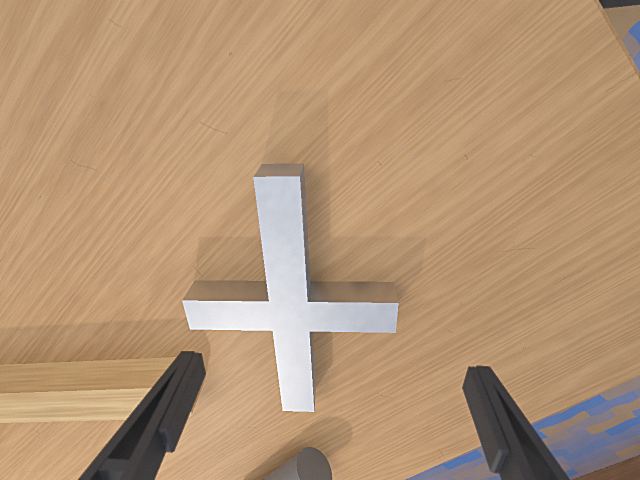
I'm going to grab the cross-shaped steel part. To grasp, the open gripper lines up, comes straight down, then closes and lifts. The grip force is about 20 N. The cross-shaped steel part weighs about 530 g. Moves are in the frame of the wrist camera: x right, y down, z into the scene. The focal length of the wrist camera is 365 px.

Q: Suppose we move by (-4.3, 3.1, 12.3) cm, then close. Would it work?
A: No

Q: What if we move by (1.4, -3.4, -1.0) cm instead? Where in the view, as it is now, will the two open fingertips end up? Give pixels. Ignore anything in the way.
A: (253, 222) and (548, 232)

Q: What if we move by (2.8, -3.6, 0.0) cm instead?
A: (316, 216) and (580, 225)
